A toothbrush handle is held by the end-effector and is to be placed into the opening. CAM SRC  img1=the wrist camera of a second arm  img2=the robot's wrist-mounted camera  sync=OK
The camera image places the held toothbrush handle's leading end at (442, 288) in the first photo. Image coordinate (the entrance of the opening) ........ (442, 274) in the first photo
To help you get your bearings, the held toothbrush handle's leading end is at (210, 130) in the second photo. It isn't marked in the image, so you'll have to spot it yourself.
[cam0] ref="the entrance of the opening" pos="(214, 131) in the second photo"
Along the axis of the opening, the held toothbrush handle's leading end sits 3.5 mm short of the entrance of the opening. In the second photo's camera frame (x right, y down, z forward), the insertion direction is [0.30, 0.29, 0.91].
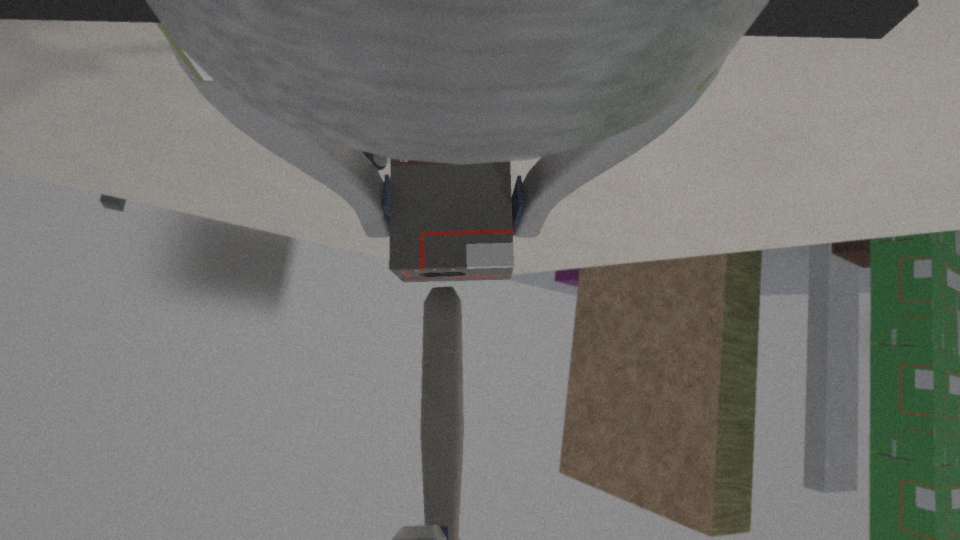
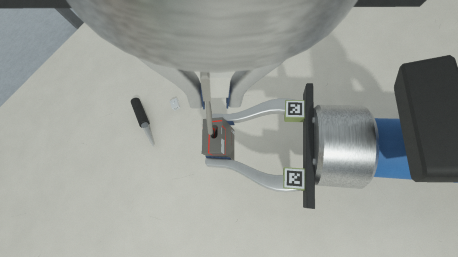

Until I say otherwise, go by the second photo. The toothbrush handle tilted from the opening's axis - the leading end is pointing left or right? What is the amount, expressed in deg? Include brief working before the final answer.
Leading end at (210, 130)
50 mm back along its center line: (208, 108)
If it were straight, that would be at (182, 108)
The difference has a component of 24.2 px right
At about 1.45 px/mm, that's 24.2 / 1.45 = 16.7 mm
Its back end leans asin(16.7 / 50) = 20° that way, so its leading end points left
Final answer: Left, 20°
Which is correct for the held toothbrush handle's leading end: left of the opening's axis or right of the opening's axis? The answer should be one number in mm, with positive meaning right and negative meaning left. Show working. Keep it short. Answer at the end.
Leading end at (210, 130), opening at (214, 131)
Gap along the axis ≈ 3.5 mm
Pushed straight in, it lands at (211, 131)
Its miss has a component of 2.2 px left
Scale that way ≈ 1.11 px/mm
Offset = 2.2 / 1.11 = 2.0 mm
Final answer: -2.0
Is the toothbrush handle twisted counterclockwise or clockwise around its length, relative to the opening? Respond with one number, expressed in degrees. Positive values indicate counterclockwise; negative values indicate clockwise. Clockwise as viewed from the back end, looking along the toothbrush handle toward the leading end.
3
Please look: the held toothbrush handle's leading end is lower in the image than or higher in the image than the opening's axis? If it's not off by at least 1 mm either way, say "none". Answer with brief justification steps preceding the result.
Leading end at (210, 130), opening at (214, 131)
Gap along the axis ≈ 3.5 mm
Pushed straight in, it lands at (211, 131)
Its miss has a component of 0.3 px up in the image
Scale that way ≈ 1.12 px/mm
Offset = 0.3 / 1.12 = 0.3 mm
Final answer: none
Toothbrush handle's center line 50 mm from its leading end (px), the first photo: (442, 496)
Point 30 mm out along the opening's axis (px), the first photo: (443, 392)
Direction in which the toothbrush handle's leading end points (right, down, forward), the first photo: [-0.03, -0.86, 0.50]
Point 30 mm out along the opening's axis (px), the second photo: (200, 120)
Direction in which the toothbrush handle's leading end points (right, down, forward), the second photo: [-0.04, 0.28, 0.96]
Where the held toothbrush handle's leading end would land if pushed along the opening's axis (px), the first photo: (442, 275)
